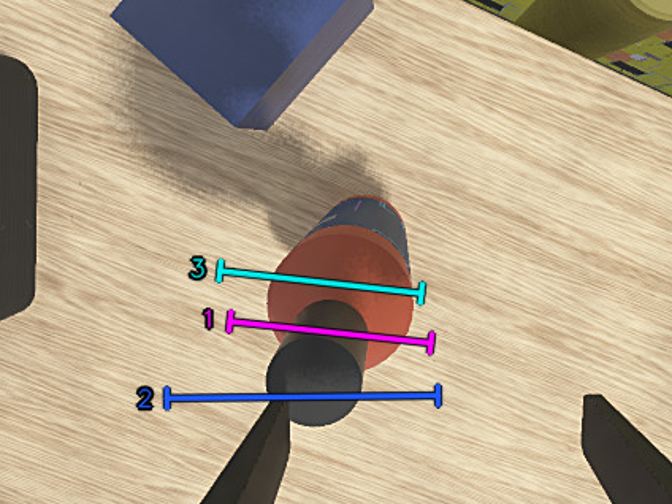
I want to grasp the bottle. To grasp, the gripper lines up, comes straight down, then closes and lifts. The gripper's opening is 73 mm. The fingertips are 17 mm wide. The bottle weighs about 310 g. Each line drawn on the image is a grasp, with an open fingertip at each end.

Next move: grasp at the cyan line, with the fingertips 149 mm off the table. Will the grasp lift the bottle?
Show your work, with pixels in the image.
Open fingertips: (219, 270) and (421, 293)
Way in: clear.
The fingers overlap it by 31 mm from their tips.
They only catch its edge, so the first finger pushes it aside.
Answer: No.
